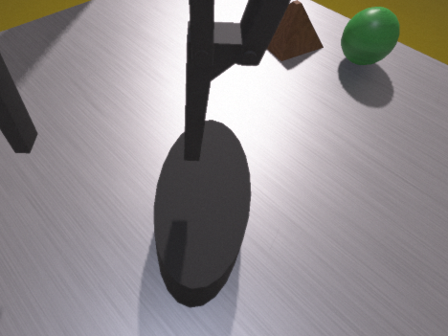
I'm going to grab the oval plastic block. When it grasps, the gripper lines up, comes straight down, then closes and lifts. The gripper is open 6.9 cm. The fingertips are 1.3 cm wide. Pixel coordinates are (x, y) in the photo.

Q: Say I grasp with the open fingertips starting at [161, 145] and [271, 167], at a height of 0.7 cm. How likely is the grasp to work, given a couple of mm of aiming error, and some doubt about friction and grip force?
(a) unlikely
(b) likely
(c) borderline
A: c
